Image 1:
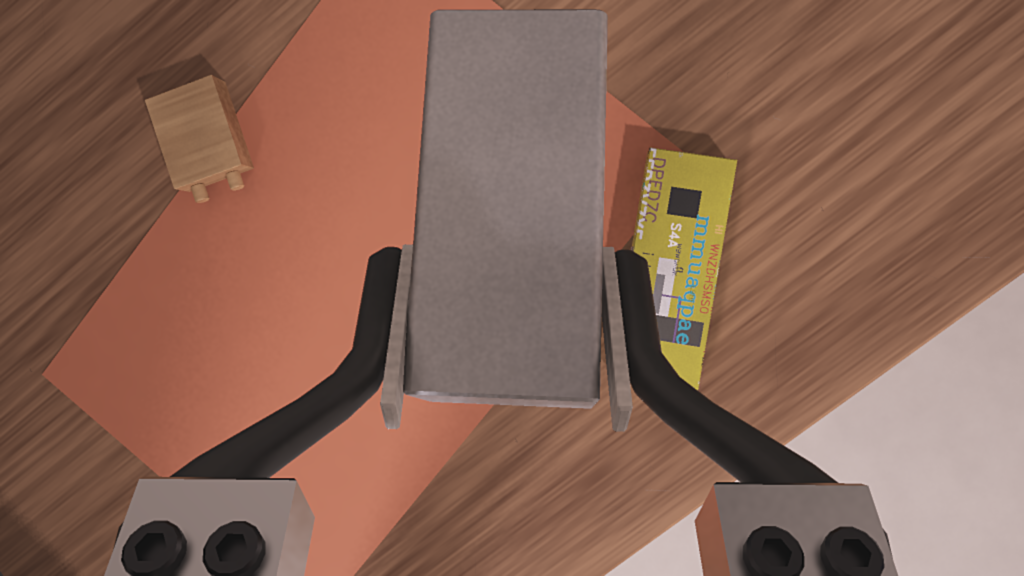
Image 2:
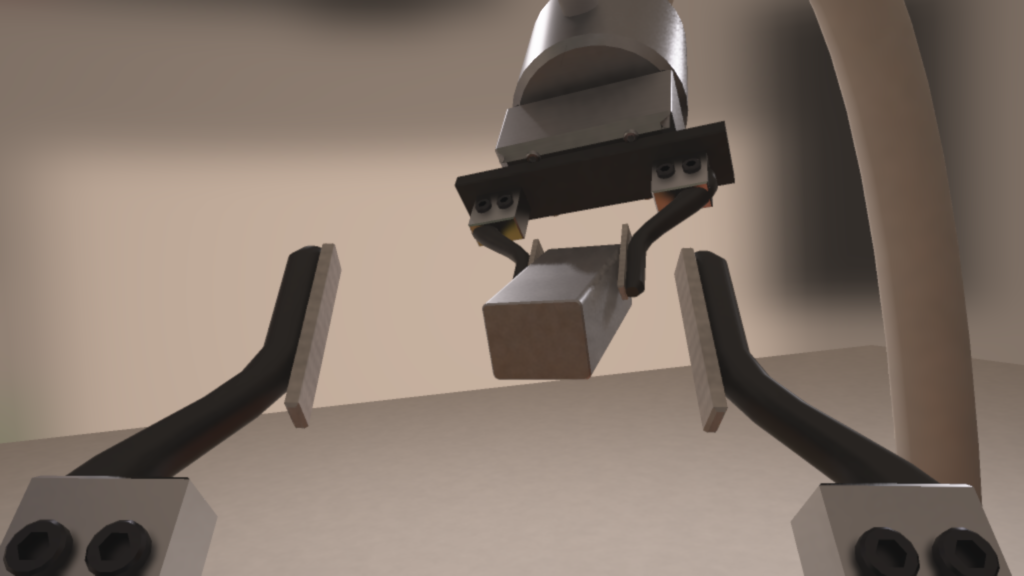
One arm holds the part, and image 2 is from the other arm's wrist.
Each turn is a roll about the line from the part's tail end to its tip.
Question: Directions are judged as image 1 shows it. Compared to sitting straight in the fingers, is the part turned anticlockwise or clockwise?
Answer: anticlockwise

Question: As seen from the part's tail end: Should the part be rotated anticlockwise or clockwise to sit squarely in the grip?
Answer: clockwise

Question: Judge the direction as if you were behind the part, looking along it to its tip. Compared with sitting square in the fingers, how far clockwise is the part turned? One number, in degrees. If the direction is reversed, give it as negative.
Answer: -5

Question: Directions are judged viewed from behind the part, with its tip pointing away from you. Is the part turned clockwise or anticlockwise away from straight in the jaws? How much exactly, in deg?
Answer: 5 degrees anticlockwise
